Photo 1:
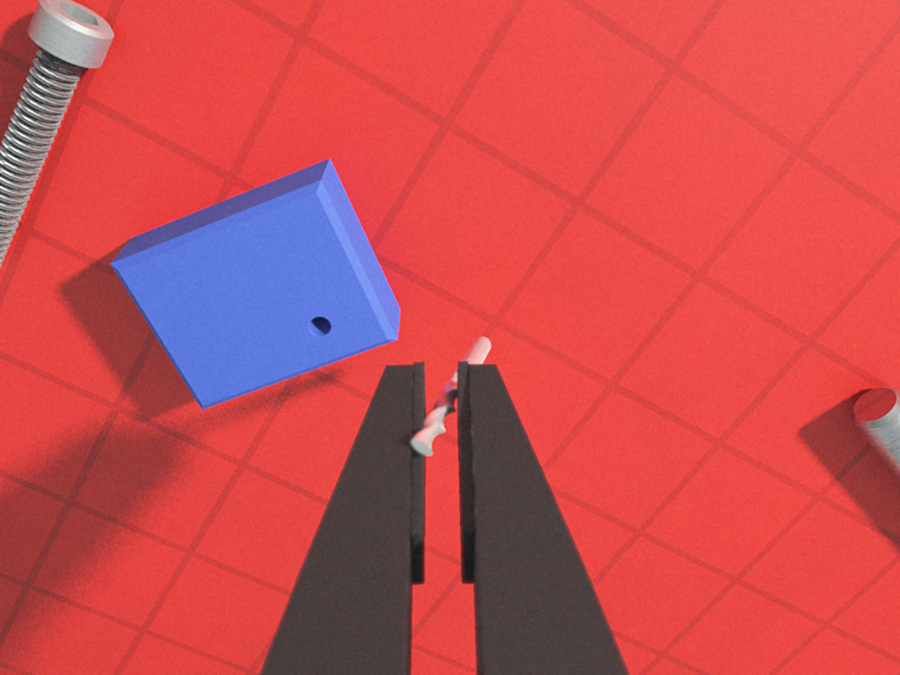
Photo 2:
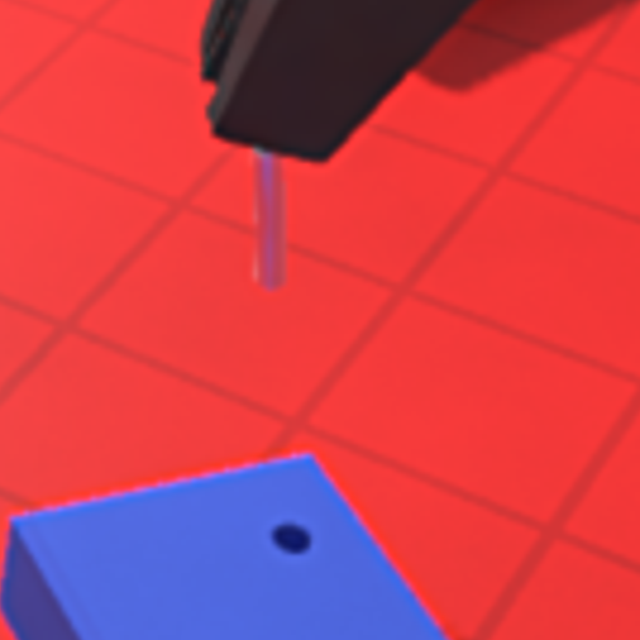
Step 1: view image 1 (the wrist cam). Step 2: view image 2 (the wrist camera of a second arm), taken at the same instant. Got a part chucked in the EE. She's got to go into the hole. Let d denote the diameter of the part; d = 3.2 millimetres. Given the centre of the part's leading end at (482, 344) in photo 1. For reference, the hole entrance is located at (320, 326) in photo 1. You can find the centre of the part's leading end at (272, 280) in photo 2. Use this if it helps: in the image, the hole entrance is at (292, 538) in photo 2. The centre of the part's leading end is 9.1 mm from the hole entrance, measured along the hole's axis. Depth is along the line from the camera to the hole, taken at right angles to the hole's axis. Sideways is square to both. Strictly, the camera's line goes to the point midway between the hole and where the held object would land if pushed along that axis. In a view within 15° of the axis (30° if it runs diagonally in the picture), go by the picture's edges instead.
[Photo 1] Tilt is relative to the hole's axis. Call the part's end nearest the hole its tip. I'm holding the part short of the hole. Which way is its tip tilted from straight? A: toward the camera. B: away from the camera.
B

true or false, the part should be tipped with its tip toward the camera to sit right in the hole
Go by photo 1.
true

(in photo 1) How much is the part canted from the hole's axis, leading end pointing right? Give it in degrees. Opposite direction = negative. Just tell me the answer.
13

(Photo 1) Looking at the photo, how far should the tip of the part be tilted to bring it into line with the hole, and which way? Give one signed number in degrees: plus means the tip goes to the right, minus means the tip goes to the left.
-13°

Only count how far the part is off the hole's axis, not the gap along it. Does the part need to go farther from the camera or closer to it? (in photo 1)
Farther from the camera, by 3.8 mm.

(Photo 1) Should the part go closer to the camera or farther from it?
Farther
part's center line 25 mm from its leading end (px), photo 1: (457, 386)
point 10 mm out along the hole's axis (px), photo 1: (313, 351)
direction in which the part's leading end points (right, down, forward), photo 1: [0.19, -0.26, 0.95]
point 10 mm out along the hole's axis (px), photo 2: (312, 468)
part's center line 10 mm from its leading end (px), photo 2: (270, 221)
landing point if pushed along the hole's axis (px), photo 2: (256, 344)
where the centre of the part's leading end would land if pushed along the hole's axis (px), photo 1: (480, 322)

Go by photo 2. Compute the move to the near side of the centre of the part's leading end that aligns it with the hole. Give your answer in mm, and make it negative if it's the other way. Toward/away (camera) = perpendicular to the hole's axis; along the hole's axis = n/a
29.4

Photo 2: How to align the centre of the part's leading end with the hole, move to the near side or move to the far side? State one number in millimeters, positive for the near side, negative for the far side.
29.4
